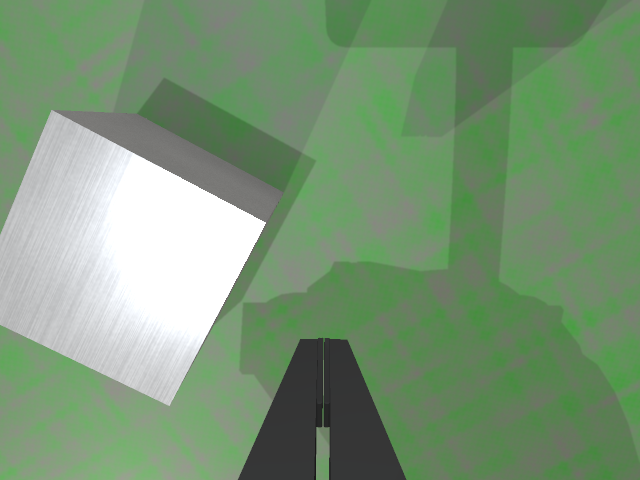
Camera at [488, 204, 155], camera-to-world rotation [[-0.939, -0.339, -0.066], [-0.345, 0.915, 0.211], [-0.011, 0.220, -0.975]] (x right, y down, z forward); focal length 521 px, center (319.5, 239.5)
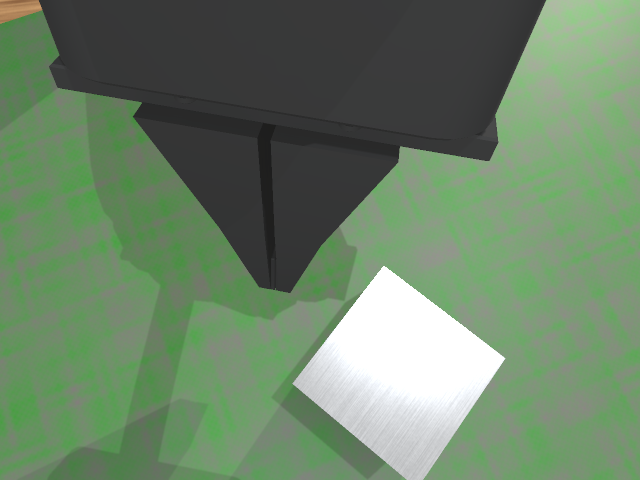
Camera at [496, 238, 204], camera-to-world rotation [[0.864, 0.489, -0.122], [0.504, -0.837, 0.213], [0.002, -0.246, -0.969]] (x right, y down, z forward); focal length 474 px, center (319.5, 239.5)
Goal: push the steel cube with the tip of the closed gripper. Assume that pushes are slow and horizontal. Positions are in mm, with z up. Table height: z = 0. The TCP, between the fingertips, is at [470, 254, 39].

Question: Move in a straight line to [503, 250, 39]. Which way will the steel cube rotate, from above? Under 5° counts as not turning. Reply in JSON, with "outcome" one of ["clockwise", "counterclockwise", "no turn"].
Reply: {"outcome": "no turn"}
